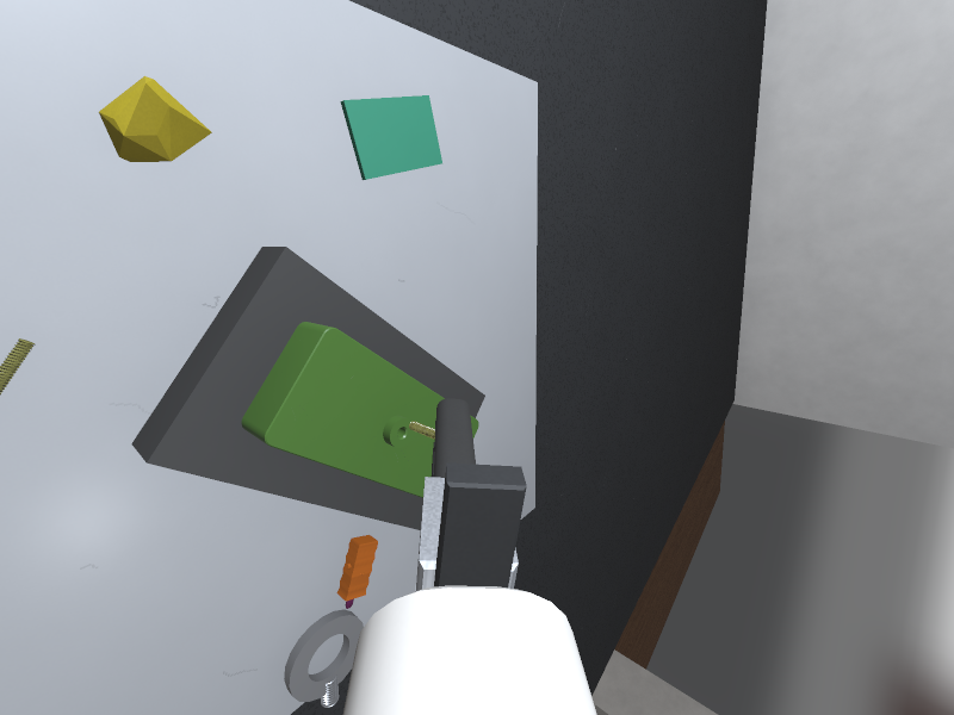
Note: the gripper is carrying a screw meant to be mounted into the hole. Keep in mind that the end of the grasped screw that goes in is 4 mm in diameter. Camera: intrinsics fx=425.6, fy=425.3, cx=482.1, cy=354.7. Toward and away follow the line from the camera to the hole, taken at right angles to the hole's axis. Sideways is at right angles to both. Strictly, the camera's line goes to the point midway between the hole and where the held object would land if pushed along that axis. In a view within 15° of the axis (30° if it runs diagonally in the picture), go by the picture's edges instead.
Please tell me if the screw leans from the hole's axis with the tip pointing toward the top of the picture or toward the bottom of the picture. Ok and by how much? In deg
0°

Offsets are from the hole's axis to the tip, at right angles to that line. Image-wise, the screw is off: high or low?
High

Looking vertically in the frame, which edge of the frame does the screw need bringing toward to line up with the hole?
The bottom edge

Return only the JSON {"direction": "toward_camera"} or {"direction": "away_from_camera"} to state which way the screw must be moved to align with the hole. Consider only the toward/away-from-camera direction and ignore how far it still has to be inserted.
{"direction": "away_from_camera"}

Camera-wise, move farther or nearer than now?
Farther
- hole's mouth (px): [402, 433]
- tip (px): [412, 425]
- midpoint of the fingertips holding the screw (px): [450, 432]
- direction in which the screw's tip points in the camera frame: [-0.75, -0.16, 0.64]
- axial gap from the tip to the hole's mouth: 8 mm
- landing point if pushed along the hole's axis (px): [400, 420]
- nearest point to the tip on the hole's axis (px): [414, 438]
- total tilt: 0°
